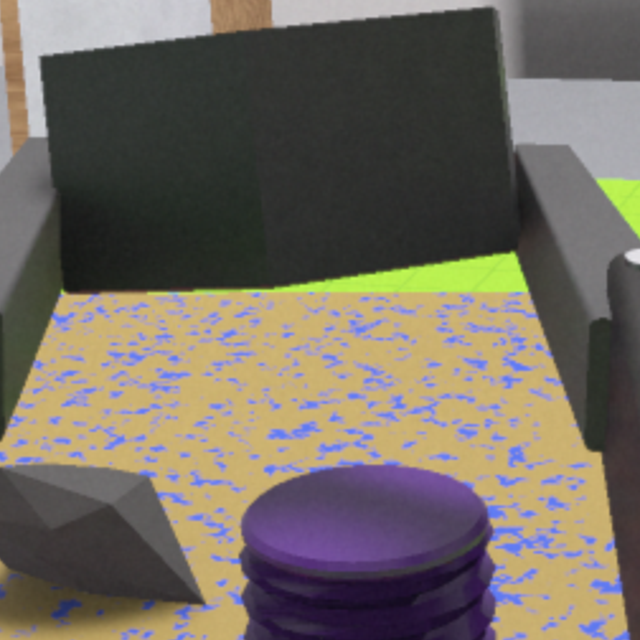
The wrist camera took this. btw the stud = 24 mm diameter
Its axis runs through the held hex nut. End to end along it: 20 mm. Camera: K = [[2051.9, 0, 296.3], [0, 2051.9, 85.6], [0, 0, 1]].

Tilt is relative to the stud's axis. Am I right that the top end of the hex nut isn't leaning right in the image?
Yes

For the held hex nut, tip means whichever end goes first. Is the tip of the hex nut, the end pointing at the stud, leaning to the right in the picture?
Yes

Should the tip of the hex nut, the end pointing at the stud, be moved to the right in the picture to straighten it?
No

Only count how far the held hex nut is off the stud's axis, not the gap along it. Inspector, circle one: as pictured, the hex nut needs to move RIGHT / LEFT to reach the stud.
Right

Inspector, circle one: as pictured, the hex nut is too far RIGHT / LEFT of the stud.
Left

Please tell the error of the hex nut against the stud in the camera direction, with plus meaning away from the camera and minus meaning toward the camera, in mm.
-2.7 mm

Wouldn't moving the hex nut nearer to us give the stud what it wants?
No

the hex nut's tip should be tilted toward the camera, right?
no

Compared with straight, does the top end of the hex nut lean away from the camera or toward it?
away
